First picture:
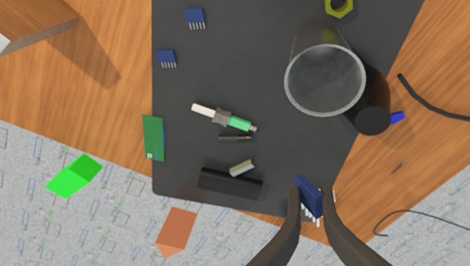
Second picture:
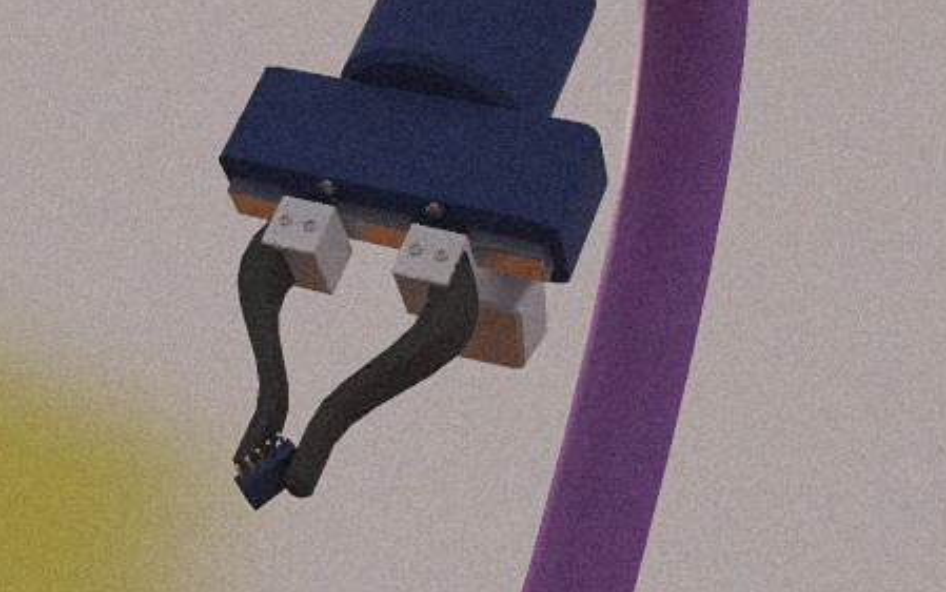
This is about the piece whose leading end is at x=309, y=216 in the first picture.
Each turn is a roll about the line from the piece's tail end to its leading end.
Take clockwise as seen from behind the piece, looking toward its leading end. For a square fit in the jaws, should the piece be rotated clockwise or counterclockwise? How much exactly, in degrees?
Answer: Clockwise, 32 degrees
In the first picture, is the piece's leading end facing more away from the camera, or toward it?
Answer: Away
